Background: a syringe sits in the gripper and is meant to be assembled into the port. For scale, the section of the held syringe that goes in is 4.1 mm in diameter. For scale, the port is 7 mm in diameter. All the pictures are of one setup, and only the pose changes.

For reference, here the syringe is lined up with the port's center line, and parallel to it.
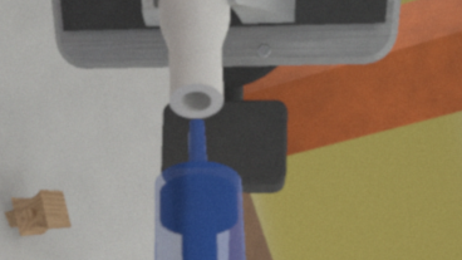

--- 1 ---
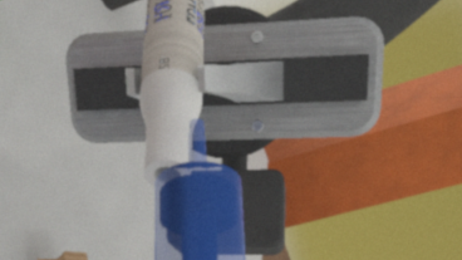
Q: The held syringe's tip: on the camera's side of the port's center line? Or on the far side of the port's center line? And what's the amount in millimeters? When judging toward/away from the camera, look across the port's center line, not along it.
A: 22.5 mm to the camera's side
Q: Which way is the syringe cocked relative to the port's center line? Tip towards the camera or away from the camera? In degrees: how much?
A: 6° towards
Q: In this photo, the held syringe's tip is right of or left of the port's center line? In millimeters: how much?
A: 6.6 mm right
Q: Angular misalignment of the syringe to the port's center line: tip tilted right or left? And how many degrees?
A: 2° left
